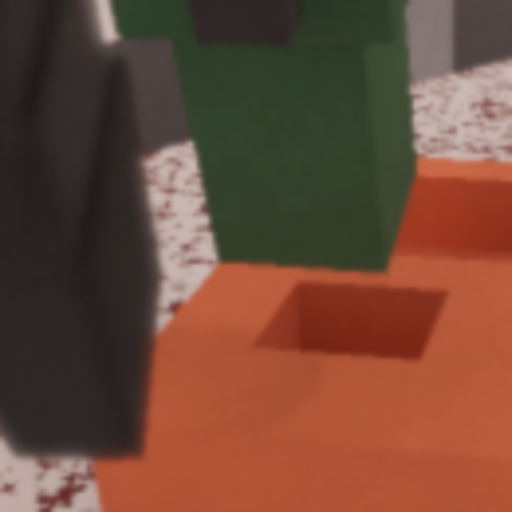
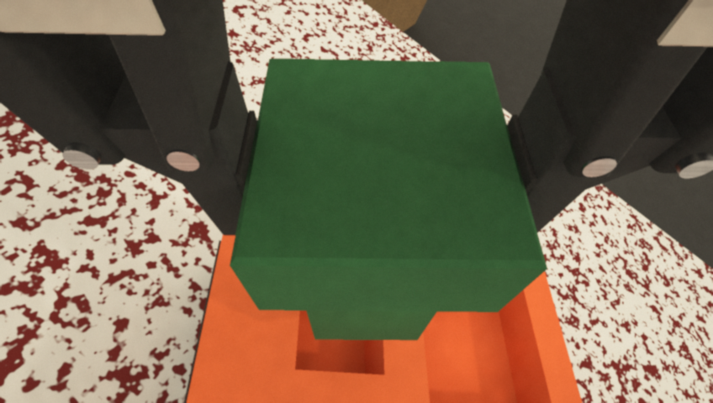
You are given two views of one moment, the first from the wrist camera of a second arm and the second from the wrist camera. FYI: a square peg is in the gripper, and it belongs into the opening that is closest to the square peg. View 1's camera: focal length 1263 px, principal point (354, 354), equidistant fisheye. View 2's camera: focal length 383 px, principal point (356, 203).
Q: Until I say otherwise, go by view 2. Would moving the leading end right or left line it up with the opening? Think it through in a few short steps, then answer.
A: Leading end at (365, 290), opening at (342, 324)
Gap along the axis ≈ 23.1 mm
Pushed straight in, it lands at (346, 308)
Its miss has a component of 3.8 px right
Scale that way ≈ 2.3 px/mm
Offset = 3.8 / 2.3 = 1.7 mm
So: left
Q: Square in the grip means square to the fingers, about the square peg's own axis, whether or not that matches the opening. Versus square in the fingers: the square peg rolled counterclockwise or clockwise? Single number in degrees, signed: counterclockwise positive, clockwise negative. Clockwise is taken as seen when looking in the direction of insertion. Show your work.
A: Across its leading end, its midline runs from (317, 289) to (413, 290)
Square in the fingers, that would run from (317, 289) to (413, 290)
So it's rolled about 0°
So: 0
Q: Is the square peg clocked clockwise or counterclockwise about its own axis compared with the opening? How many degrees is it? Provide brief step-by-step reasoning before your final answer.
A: Across its leading end, its midline runs from (317, 289) to (413, 290)
Matched to the opening, that would run from (317, 289) to (413, 290)
So it's rolled about 0°
So: 0°
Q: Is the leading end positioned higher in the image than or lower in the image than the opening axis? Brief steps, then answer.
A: Leading end at (365, 290), opening at (342, 324)
Gap along the axis ≈ 23.1 mm
Pushed straight in, it lands at (346, 308)
Its miss has a component of 16.8 px toward the top of the picture
Scale that way ≈ 2.41 px/mm
Offset = 16.8 / 2.41 = 7.0 mm
So: higher
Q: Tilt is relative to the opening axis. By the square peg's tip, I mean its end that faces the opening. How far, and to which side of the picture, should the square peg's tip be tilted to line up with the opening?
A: 18° to the left
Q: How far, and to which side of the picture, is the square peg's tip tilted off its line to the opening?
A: 18° to the right
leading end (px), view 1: (321, 214)
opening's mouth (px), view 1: (354, 317)
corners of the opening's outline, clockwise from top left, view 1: (297, 280), (449, 290), (420, 360), (250, 347)
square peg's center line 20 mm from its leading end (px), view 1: (310, 137)
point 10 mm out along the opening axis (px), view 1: (353, 275)
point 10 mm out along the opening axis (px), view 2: (350, 318)
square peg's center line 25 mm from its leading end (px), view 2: (369, 263)
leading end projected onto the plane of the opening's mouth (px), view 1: (325, 312)
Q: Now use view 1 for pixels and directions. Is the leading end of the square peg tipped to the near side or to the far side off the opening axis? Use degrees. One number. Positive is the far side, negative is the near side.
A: 18
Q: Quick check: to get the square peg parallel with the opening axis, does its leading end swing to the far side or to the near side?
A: near side
